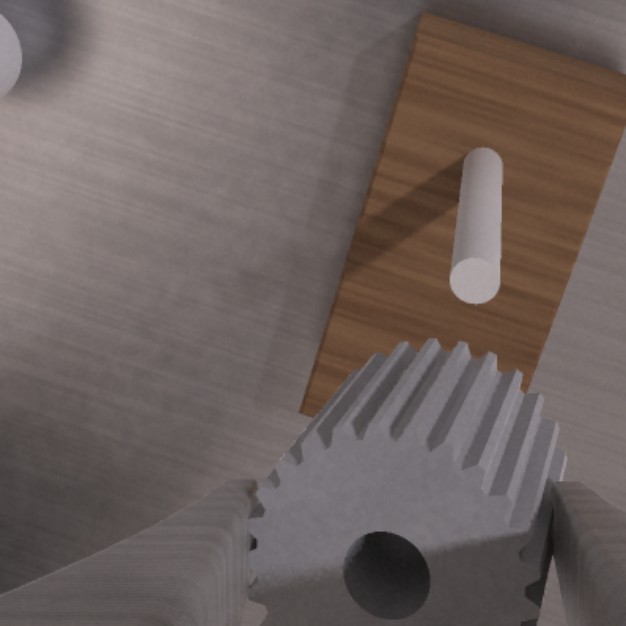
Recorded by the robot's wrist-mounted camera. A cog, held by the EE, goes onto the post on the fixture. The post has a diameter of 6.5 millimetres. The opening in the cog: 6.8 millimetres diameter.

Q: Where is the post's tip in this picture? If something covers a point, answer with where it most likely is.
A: (474, 281)
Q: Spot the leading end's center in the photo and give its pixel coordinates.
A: (442, 460)
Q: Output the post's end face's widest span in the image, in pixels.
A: 50 px
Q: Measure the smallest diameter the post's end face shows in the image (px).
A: 46 px
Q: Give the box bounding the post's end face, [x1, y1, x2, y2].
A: [449, 257, 499, 303]
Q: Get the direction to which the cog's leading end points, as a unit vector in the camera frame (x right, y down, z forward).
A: [0.25, -0.06, 0.97]
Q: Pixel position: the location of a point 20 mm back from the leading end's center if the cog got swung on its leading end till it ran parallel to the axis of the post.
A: (426, 617)
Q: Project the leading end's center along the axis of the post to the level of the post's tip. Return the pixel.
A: (461, 267)
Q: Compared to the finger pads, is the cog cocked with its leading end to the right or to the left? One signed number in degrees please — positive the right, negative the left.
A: 13
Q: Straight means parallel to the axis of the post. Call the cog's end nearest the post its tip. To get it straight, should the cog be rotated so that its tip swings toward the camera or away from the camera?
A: Toward the camera
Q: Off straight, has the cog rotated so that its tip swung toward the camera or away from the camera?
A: Away from the camera
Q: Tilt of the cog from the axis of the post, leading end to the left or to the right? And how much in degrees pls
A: Right, 9°
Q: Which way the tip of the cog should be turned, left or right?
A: It should be turned to the left.
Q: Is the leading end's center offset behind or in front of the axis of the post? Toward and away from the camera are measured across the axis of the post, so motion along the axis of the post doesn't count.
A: In front
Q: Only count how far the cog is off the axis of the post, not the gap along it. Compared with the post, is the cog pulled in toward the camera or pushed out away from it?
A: Pulled in
